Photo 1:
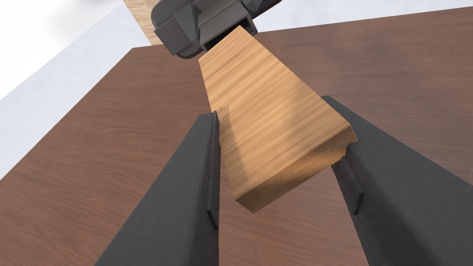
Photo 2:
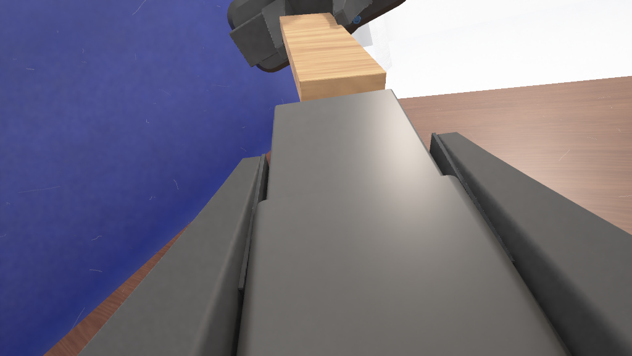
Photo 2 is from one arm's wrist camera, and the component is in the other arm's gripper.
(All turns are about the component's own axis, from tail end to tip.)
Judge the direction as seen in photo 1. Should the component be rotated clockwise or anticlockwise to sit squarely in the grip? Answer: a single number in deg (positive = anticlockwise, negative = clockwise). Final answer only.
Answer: -26
